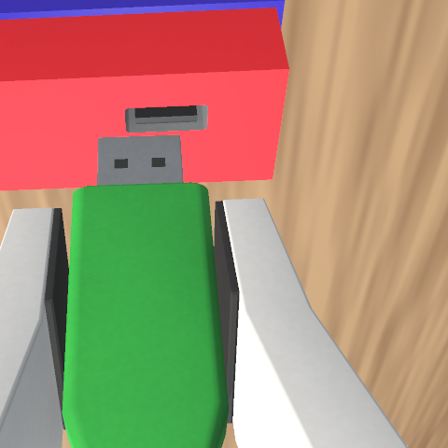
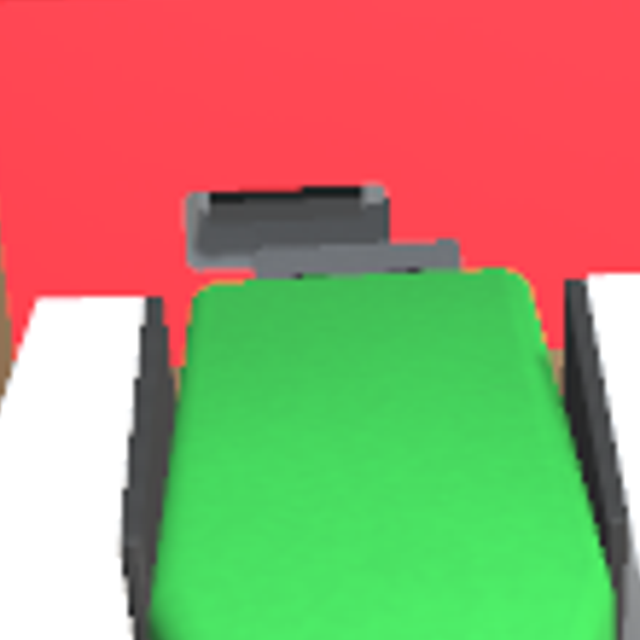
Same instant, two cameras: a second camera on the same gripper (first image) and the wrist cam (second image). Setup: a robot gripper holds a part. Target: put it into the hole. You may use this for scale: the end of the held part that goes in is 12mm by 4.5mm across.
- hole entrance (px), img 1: [166, 119]
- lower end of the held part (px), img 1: [139, 146]
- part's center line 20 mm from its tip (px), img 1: [142, 252]
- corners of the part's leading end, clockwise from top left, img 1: [97, 136], [180, 133], [180, 155], [100, 158]
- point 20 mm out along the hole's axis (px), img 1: [173, 220]
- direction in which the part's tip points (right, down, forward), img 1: [-0.01, -0.78, 0.62]
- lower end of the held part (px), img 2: [357, 278]
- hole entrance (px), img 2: [287, 228]
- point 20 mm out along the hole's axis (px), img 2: [280, 348]
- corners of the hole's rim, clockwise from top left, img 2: [181, 193], [387, 183], [390, 263], [188, 272]
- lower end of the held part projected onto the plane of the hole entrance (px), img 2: [356, 242]
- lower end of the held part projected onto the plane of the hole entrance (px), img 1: [138, 115]
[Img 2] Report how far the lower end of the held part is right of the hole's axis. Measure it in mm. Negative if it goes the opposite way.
4
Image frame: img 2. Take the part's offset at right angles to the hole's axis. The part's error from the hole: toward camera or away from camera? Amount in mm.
Away from camera, 1 mm.
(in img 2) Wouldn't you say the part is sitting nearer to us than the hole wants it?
No
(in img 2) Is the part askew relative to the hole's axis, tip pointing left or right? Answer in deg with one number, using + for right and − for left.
-1
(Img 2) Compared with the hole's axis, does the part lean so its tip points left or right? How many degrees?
1 degree left
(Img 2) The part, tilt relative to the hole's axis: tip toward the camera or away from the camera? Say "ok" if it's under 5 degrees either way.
ok
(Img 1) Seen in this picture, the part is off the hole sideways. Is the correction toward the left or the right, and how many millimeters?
Toward the right, 4 mm
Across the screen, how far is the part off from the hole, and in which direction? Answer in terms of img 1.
4 mm to the left
